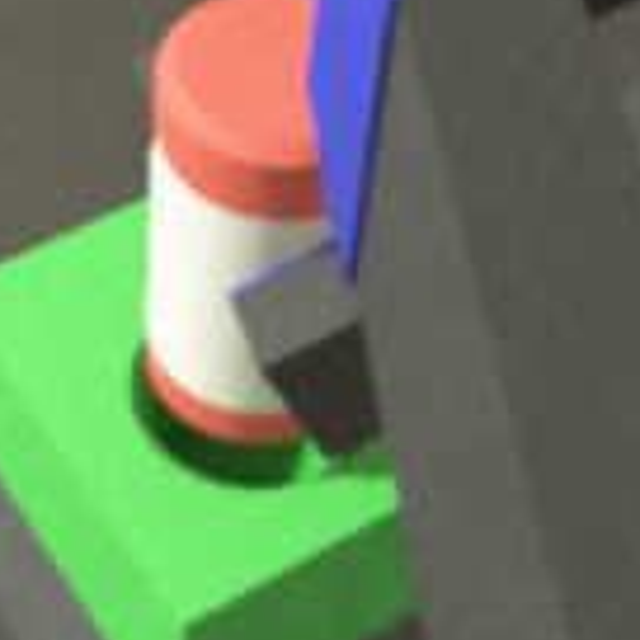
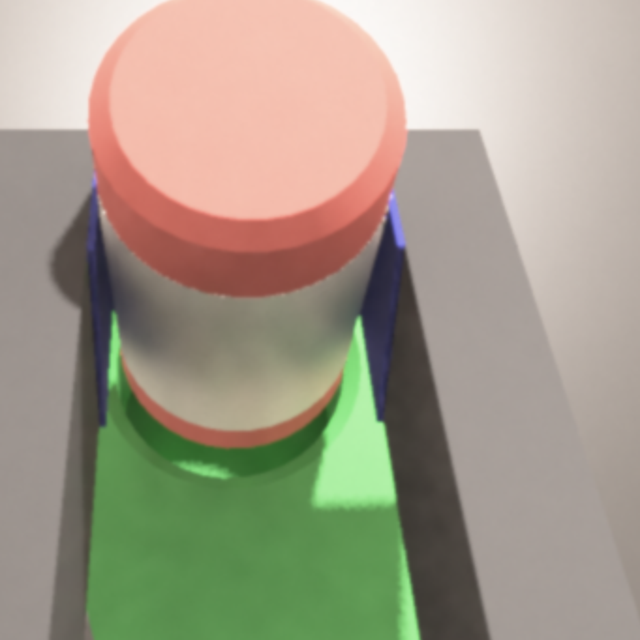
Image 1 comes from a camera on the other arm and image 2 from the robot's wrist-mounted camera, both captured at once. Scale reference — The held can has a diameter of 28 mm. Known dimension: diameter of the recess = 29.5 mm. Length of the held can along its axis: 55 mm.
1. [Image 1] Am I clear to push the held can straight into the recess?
Yes. It's lined up and straight, so push it straight in.
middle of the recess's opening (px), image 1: x=254, y=386
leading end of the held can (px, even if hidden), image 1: x=254, y=362
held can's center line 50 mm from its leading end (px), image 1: x=278, y=96
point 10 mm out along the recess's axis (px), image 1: x=258, y=339
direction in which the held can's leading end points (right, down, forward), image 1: [-0.02, 0.73, 0.69]
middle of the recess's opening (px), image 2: x=230, y=361
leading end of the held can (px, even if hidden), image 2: x=234, y=345
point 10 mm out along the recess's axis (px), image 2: x=232, y=330
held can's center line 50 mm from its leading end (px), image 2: x=247, y=131
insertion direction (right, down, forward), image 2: [-0.06, 0.46, 0.89]
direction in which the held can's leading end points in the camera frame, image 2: [-0.06, 0.46, 0.89]
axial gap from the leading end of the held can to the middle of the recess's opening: 4.8 mm
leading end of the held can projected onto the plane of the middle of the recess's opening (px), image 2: x=233, y=360
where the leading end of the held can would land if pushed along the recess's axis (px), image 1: x=252, y=384
